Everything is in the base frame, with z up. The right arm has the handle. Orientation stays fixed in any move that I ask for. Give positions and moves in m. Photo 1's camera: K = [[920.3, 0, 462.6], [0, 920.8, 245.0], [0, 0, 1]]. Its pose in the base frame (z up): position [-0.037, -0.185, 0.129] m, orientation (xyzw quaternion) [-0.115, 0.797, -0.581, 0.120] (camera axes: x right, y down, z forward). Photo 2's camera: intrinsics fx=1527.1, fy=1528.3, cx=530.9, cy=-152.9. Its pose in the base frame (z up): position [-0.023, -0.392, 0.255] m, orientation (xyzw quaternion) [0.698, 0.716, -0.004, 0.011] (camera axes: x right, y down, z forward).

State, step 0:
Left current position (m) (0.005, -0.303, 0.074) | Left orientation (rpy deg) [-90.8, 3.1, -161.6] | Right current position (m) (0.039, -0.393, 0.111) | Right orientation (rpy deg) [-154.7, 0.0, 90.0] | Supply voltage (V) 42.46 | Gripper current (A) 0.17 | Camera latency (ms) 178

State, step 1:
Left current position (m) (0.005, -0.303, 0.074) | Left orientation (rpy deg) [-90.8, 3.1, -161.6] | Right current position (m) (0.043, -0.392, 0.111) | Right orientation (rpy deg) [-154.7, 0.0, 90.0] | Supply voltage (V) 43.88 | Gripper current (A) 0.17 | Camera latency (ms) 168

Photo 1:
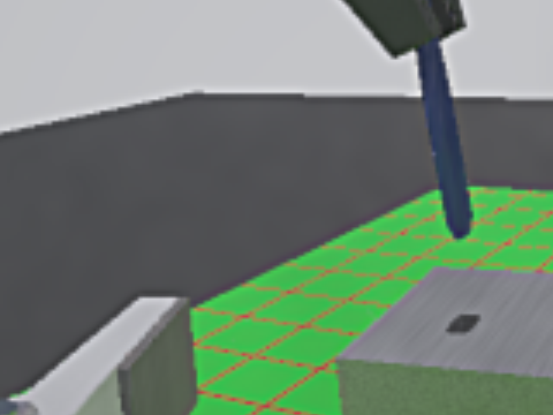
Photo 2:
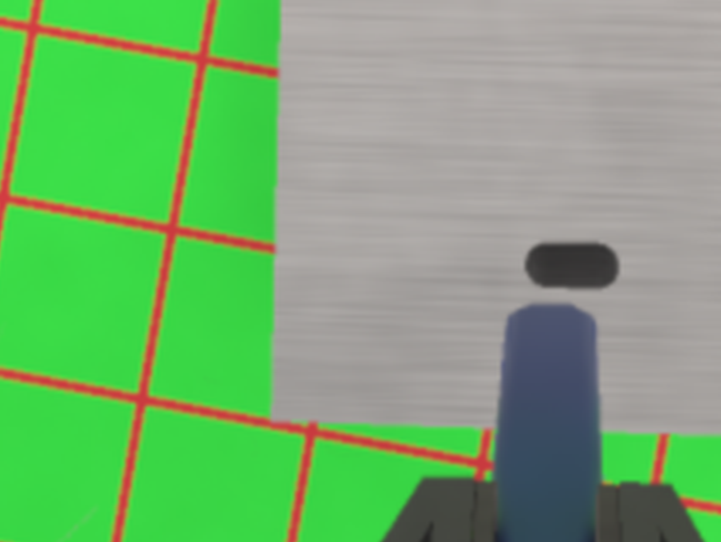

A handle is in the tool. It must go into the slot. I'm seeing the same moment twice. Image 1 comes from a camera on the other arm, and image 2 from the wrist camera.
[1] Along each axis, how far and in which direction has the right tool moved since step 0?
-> (0.004, 0.001, 0.000)
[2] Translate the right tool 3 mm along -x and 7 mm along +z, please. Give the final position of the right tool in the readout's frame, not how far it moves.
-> (0.040, -0.392, 0.118)
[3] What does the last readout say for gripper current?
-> 0.17 A
